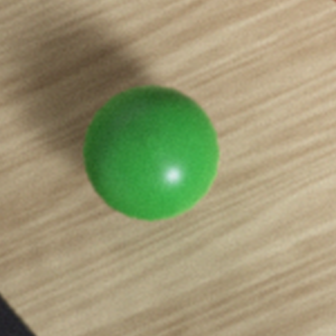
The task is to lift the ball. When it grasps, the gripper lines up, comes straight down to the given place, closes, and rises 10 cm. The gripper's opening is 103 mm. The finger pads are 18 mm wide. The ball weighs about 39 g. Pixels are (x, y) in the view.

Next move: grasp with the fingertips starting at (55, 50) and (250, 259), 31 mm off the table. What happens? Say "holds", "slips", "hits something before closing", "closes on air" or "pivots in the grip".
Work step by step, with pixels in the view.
Way in: clear.
The fingers overlap it by 19 mm from their tips.
Width at the pads: 47 mm
Once gripped, the pads press on it about 10° from head-on.
Weight: about 39 g
Center of mass: (151, 152), 1 mm horizontally from the middle of where it's gripped
The pads can hold that.
Answer: holds
